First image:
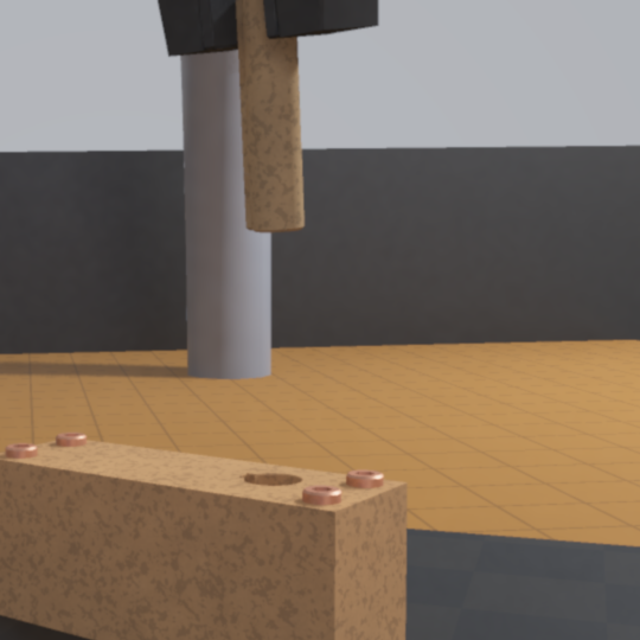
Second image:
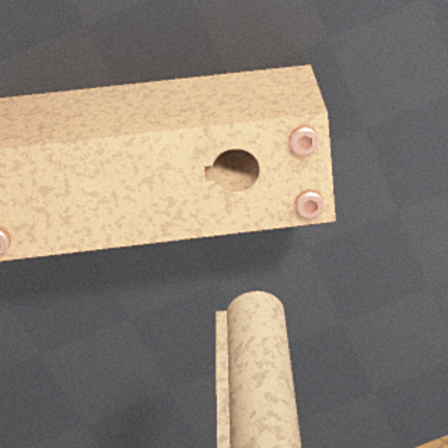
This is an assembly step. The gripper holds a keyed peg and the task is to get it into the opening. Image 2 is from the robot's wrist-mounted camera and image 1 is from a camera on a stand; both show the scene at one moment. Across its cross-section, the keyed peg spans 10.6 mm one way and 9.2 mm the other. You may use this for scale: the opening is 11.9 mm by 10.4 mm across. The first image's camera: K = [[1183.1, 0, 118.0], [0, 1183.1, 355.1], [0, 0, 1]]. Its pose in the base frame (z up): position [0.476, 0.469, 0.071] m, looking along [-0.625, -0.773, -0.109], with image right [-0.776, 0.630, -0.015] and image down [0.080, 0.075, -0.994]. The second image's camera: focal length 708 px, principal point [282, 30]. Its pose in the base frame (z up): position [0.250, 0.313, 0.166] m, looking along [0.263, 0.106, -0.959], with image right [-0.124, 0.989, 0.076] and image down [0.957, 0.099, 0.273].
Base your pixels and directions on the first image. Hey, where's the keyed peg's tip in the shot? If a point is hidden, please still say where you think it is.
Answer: [277, 230]

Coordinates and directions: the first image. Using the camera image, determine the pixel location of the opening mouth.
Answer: [272, 479]

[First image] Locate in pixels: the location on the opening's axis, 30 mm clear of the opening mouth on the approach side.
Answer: [272, 314]

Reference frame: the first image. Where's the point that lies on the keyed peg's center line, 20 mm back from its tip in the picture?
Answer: [273, 113]

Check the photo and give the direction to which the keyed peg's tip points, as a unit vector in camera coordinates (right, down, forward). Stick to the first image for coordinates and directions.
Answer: [0.06, 0.98, 0.18]

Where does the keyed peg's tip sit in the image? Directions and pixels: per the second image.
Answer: [254, 312]

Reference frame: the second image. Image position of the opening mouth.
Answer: [235, 171]

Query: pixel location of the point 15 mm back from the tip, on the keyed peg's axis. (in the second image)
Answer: [260, 391]

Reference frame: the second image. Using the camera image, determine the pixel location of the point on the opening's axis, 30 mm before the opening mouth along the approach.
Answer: [237, 249]

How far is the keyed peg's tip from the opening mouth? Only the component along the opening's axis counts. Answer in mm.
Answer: 45.0 mm

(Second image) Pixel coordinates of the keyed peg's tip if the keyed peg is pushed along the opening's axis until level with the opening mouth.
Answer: [247, 178]

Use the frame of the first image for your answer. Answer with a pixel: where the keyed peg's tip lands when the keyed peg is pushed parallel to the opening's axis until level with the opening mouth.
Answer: [277, 482]

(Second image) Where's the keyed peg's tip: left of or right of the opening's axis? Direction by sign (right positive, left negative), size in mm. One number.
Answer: 2.5

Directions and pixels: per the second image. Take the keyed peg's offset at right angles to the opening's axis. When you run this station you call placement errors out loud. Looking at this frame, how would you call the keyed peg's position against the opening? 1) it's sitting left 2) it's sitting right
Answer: 2

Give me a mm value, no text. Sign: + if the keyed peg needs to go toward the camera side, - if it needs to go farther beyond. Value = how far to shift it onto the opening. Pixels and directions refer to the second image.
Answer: 1.8

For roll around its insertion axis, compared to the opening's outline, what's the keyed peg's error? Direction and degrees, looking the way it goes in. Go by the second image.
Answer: Clockwise 4°

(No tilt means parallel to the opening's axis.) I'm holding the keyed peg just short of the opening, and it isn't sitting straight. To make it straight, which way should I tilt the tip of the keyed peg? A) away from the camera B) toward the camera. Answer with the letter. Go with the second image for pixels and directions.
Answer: A

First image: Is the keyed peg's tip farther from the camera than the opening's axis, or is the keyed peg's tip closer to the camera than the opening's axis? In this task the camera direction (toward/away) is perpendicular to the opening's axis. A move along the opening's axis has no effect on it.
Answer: closer

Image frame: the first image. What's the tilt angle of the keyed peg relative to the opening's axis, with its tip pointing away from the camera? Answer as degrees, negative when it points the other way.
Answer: 5
